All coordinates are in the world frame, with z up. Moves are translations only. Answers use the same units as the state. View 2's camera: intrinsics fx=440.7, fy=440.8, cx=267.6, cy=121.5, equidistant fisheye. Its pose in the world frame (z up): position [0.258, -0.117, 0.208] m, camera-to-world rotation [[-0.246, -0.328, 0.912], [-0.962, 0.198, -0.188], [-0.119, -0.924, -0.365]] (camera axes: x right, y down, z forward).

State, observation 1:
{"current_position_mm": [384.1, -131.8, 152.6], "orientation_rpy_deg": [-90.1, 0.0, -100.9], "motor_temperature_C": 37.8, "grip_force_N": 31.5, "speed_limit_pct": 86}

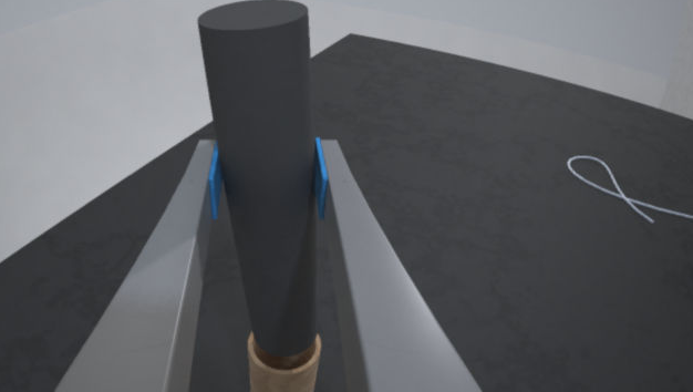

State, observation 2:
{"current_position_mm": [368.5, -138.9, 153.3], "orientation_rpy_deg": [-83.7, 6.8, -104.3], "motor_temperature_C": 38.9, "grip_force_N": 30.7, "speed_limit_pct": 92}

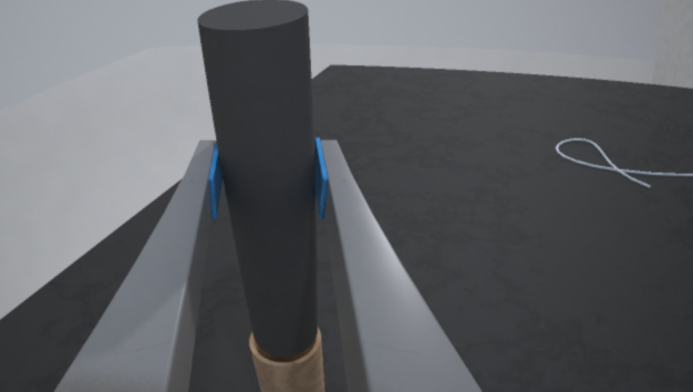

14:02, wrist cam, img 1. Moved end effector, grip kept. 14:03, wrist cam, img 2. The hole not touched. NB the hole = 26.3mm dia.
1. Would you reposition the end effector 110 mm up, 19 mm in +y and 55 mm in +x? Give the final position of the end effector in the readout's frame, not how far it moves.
[423.5, -119.9, 263.3]

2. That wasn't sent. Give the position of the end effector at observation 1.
[384.1, -131.8, 152.6]
